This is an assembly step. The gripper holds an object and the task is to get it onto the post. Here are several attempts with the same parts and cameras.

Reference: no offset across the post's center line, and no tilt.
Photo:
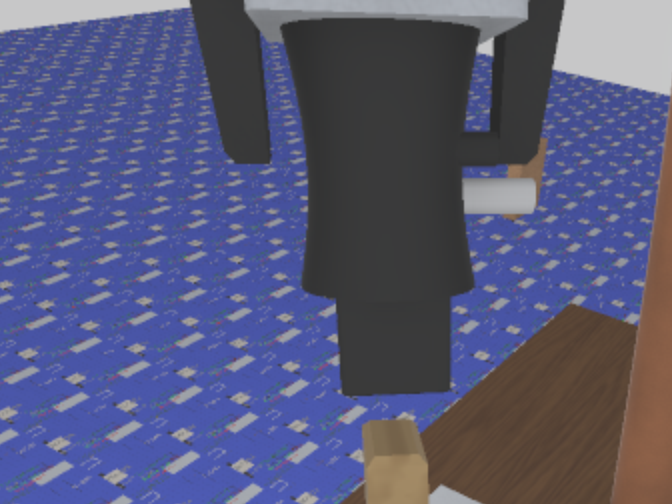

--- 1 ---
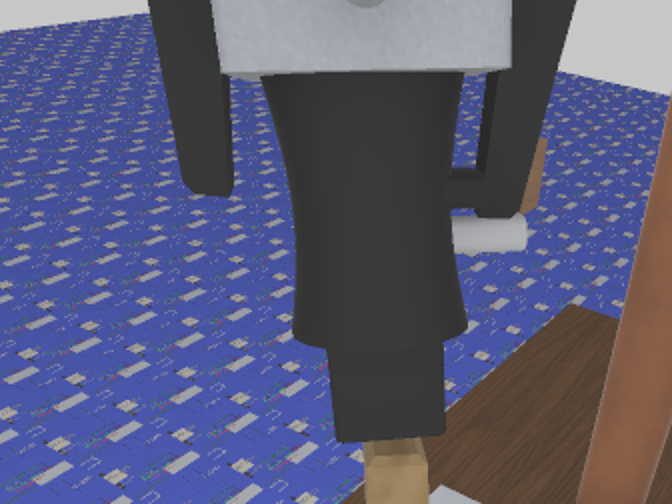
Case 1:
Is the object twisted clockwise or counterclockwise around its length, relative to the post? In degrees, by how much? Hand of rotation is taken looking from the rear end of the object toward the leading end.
0°

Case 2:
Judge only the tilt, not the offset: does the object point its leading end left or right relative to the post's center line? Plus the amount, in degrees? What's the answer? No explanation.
2° right

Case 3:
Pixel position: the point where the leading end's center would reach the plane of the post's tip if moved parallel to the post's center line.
(387, 445)

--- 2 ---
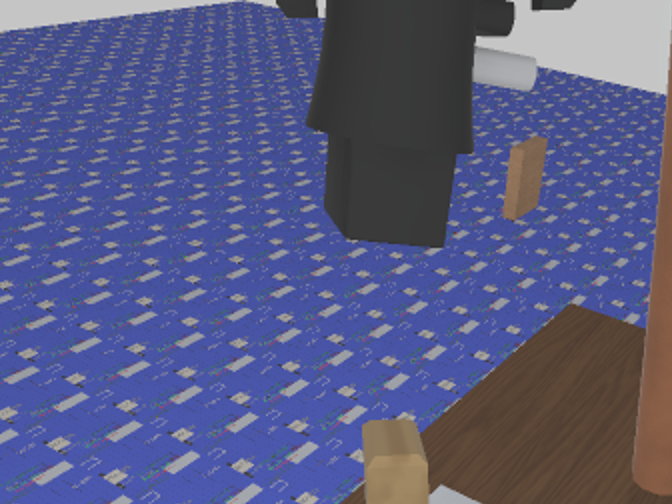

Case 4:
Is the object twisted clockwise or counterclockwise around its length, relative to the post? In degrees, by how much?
8° counterclockwise

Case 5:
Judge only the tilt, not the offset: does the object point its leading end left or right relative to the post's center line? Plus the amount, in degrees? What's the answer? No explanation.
8° left

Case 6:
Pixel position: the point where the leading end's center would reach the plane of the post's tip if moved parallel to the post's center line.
(386, 404)

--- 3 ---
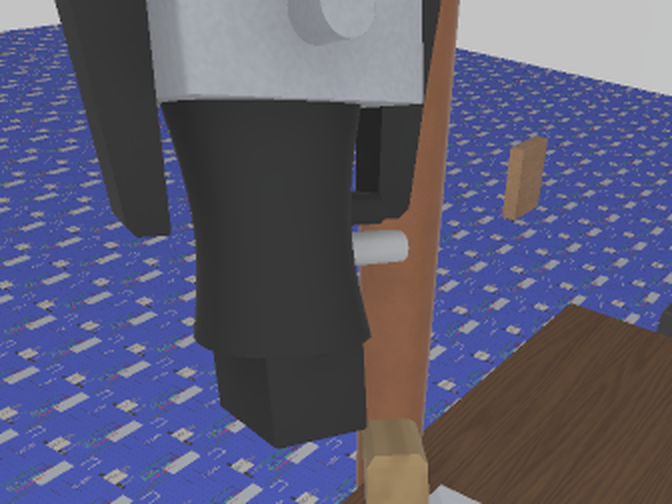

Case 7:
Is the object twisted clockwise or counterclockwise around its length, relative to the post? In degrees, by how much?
26° counterclockwise

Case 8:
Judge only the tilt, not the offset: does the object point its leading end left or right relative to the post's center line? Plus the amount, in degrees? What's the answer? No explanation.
0°

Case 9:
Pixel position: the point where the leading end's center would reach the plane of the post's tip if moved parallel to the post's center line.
(292, 432)

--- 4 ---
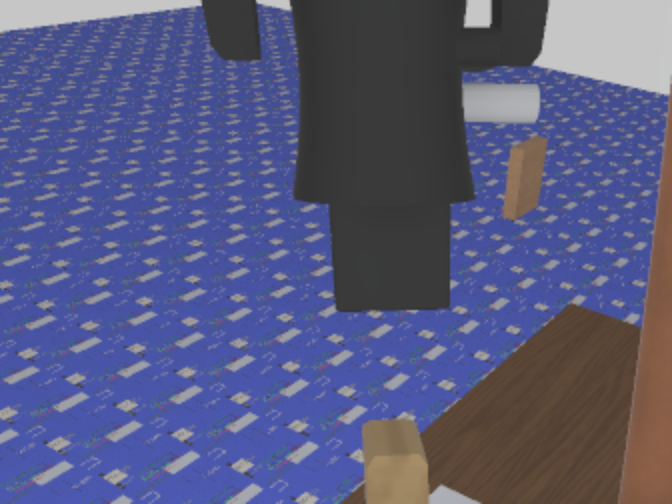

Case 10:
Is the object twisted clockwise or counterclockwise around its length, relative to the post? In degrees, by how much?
0°

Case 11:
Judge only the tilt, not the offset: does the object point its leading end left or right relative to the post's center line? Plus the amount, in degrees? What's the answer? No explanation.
0°

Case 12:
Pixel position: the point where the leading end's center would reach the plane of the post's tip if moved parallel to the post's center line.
(391, 435)

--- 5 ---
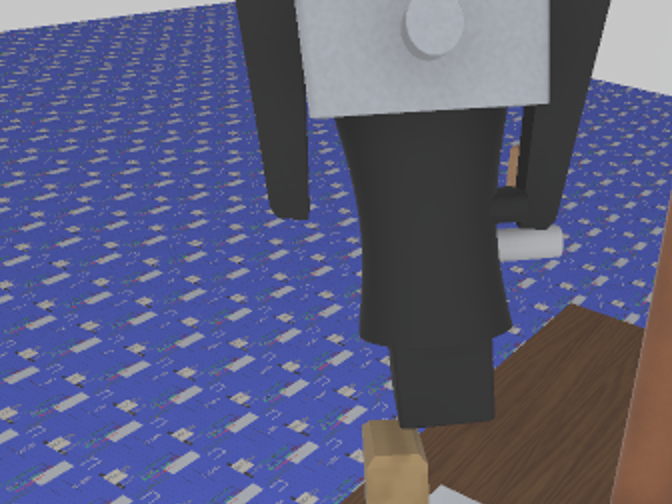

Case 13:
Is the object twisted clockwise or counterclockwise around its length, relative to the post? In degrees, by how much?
1° clockwise

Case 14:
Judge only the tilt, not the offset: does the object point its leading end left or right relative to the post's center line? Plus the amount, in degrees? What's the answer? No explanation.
4° right

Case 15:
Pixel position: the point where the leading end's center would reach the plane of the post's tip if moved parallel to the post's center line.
(439, 412)

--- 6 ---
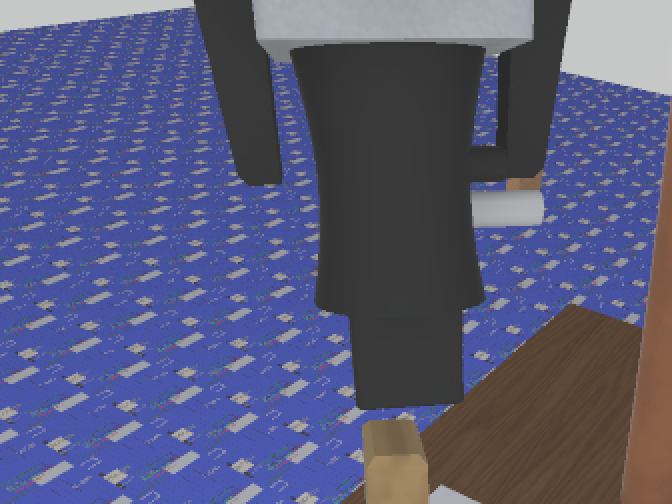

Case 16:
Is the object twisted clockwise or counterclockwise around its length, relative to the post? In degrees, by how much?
0°

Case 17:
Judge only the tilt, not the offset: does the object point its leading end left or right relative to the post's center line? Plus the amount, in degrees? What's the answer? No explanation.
1° right

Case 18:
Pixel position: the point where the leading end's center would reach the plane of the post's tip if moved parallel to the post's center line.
(404, 434)

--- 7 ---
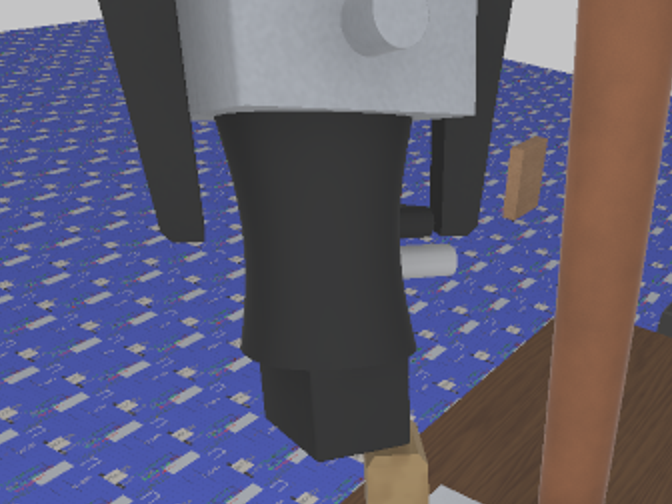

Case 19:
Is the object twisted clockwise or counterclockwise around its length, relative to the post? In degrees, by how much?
22° counterclockwise

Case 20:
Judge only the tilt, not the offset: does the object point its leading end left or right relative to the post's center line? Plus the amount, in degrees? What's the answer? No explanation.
0°

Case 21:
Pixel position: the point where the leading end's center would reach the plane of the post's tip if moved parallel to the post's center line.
(335, 437)
